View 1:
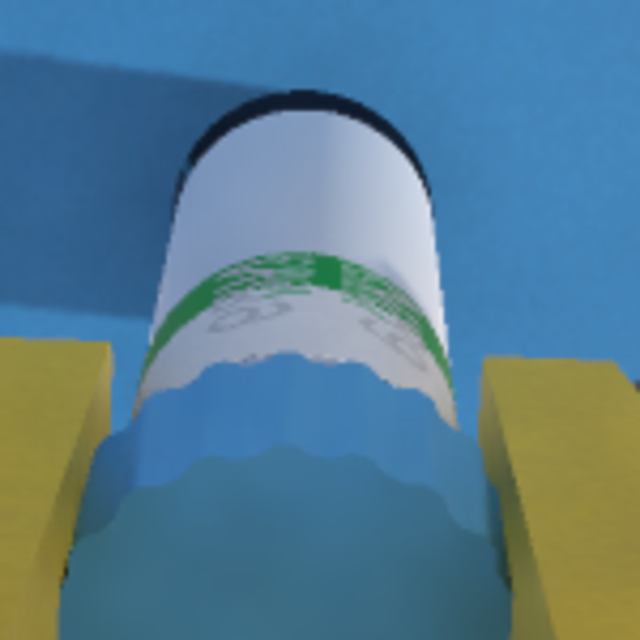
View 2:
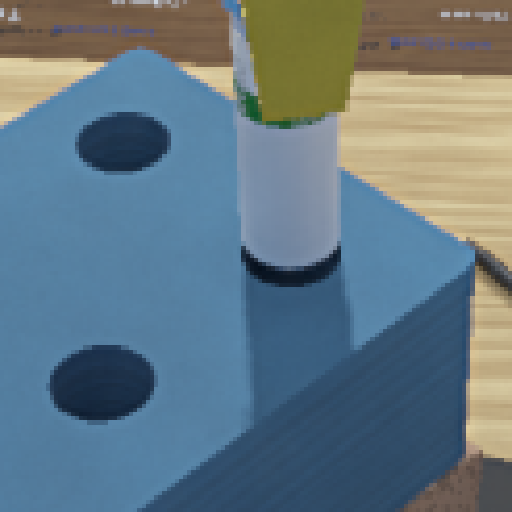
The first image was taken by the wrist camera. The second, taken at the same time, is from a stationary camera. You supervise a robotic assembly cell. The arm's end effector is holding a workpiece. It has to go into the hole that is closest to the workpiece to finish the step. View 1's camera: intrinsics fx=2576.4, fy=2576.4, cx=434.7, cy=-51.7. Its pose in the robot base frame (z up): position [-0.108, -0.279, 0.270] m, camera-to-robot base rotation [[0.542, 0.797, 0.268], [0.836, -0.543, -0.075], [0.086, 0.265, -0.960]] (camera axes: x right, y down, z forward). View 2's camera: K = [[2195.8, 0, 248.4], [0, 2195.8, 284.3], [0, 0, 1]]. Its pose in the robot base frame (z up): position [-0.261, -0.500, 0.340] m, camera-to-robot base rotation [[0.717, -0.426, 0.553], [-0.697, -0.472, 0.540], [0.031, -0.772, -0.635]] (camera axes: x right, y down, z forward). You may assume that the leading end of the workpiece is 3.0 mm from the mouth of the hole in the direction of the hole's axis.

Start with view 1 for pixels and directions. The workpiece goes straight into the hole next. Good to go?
Yes. It's lined up and straight, so guide it straight in.
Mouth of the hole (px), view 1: x=302, y=216
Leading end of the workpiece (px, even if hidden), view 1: x=304, y=230
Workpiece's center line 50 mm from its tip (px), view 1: x=288, y=573
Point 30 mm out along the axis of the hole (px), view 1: x=294, y=385
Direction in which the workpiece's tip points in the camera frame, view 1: [-0.04, -0.19, 0.98]
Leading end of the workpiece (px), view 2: x=291, y=238
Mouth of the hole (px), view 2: x=291, y=252
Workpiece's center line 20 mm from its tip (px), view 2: x=288, y=143
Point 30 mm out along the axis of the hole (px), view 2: x=287, y=108
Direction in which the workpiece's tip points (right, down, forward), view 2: [0.03, 0.73, 0.68]
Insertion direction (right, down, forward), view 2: [0.03, 0.73, 0.68]
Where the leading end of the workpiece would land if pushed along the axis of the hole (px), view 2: x=291, y=252
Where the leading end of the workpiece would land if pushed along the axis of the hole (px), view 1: x=304, y=216
